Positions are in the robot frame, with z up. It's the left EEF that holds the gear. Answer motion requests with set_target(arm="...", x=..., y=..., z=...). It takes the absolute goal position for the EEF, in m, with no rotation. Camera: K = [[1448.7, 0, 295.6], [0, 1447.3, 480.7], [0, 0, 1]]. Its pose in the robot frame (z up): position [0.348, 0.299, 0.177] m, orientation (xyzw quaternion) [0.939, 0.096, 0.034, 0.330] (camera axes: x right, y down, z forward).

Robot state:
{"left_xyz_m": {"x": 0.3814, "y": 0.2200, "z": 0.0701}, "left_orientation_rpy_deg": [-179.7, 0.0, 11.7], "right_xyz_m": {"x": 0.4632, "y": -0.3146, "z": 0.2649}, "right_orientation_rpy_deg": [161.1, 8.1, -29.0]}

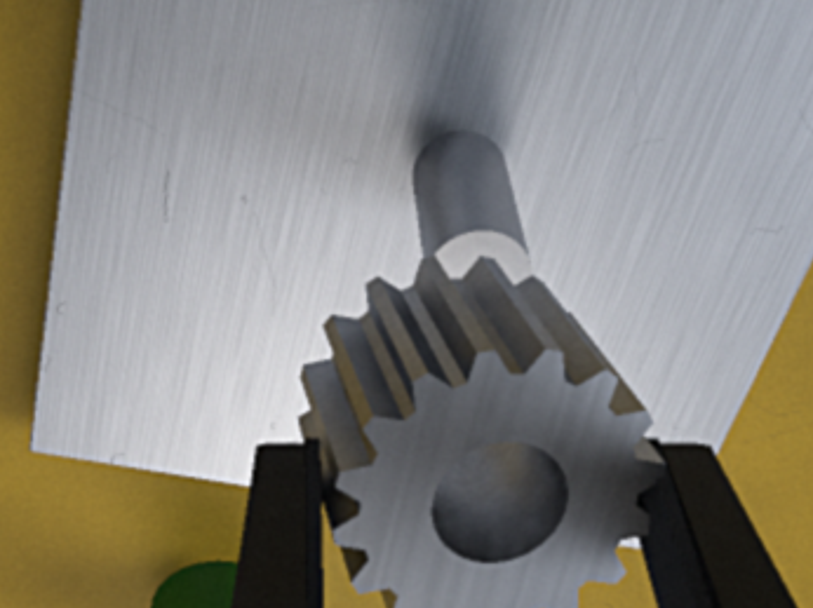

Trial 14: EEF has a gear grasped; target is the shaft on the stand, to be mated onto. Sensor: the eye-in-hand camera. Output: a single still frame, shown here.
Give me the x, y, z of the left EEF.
{"x": 0.3814, "y": 0.2200, "z": 0.0701}
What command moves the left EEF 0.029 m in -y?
set_target(arm="left", x=0.3814, y=0.1910, z=0.0701)
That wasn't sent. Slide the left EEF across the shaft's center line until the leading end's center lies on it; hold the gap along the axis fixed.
set_target(arm="left", x=0.3875, y=0.2204, z=0.0701)
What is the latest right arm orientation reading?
[161.1, 8.1, -29.0]
